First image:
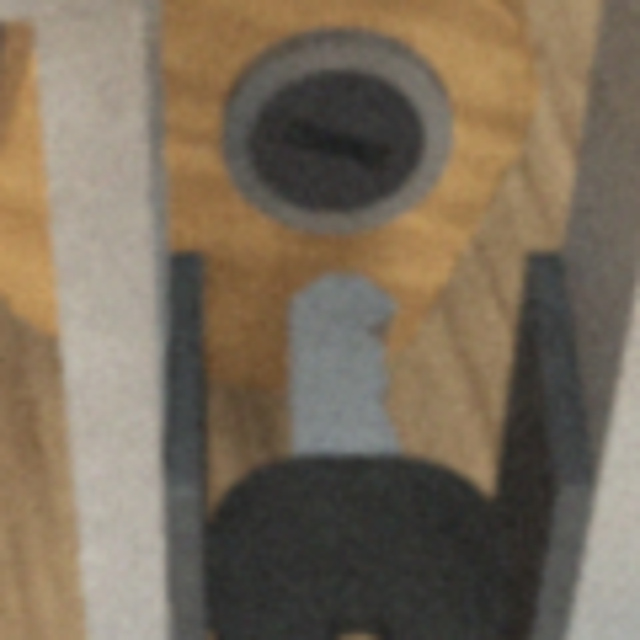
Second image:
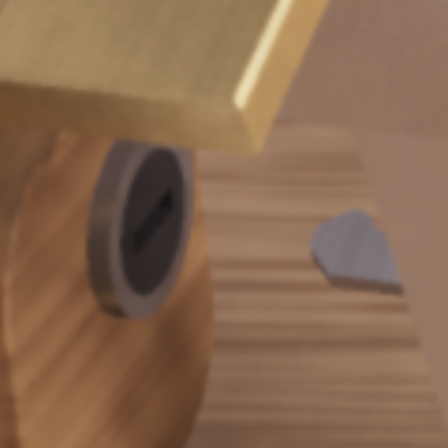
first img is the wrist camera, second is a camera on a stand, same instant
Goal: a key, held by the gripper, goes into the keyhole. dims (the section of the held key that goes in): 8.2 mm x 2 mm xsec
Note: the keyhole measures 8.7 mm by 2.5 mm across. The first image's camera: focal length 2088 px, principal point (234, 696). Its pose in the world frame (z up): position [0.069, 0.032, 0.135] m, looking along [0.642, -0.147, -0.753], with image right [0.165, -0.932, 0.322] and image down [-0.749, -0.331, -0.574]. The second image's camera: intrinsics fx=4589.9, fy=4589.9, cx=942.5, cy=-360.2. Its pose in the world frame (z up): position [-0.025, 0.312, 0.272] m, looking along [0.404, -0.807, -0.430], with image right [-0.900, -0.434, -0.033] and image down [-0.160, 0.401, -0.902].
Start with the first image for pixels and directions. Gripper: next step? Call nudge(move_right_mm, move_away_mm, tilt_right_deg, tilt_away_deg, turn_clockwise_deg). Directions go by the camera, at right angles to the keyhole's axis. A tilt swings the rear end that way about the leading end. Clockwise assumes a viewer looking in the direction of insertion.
nudge(0.0, 0.1, 0, 0, 19)
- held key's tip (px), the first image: (343, 283)
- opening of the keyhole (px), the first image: (337, 143)
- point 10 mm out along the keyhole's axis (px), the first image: (340, 226)
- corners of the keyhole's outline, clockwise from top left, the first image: (291, 117), (392, 146), (381, 169), (281, 141)
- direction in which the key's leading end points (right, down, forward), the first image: [0.00, -0.80, 0.61]
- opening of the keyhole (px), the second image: (152, 221)
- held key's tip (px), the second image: (315, 242)
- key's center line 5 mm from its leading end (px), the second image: (364, 248)
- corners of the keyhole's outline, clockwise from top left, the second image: (170, 186), (173, 208), (135, 256), (132, 234)
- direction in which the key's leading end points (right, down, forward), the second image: [-0.96, -0.09, 0.26]
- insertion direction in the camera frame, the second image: [-0.96, -0.09, 0.26]
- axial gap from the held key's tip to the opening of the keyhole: 16.7 mm
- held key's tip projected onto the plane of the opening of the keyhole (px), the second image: (152, 221)
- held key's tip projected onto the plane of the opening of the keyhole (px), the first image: (336, 143)
